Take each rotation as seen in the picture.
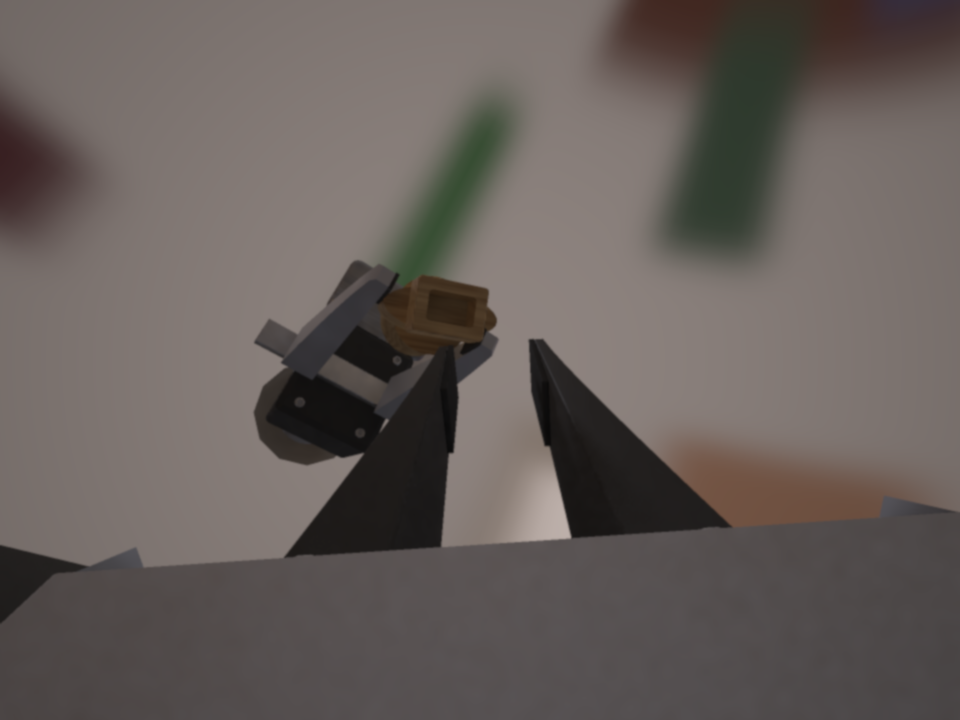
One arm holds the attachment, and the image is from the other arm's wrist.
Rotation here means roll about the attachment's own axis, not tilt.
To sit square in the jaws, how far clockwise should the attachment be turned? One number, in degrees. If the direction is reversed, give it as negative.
+21.2
